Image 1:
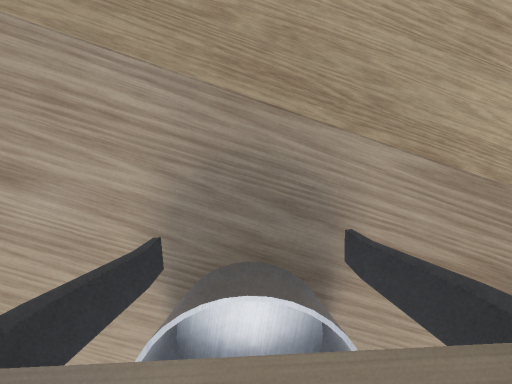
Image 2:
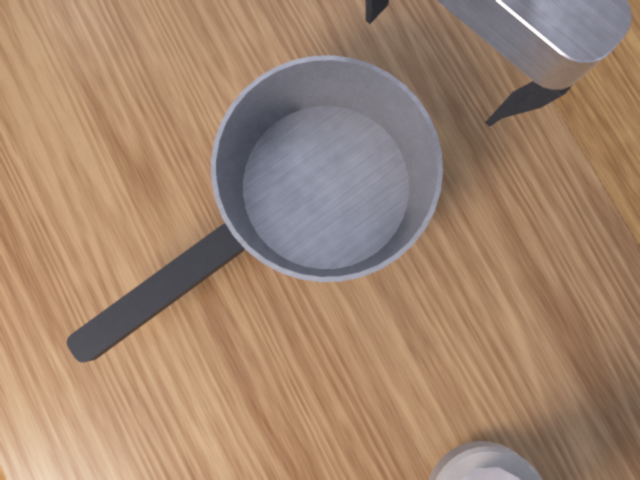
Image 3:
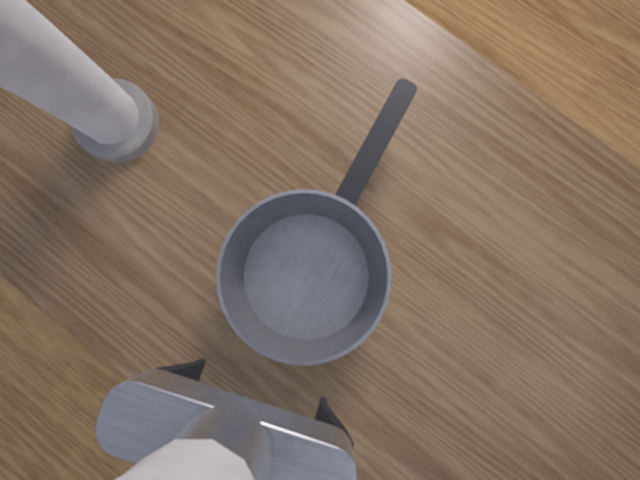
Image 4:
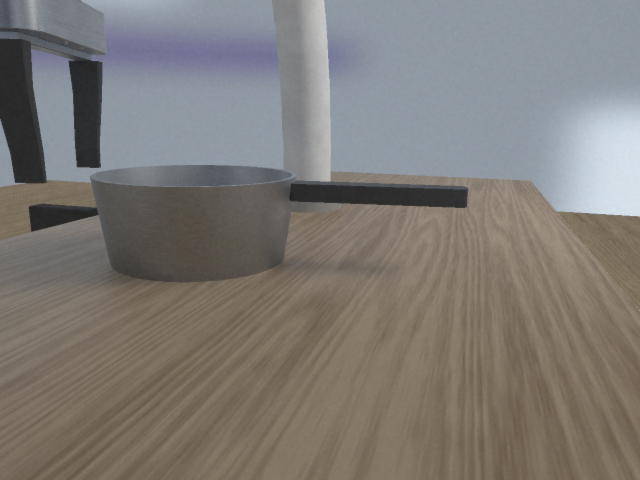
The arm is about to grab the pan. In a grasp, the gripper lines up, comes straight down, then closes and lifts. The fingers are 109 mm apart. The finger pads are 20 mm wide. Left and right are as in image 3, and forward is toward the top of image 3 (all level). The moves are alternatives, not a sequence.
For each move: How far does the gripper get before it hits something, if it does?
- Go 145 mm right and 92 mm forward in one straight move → About 37 mm
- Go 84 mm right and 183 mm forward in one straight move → About 40 mm
